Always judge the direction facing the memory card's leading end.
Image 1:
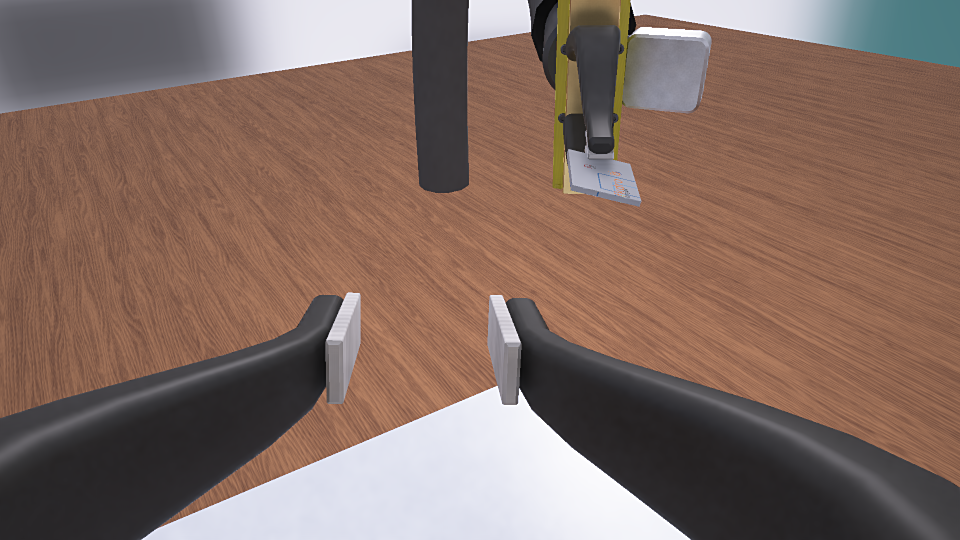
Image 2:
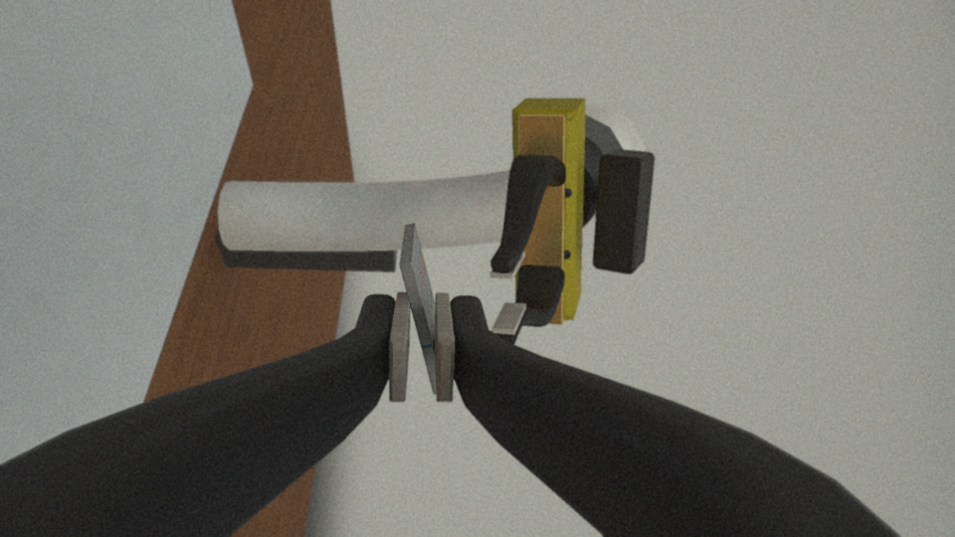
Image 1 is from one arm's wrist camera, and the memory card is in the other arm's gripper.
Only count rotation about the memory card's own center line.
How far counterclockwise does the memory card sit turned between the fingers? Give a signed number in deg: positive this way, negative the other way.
-15
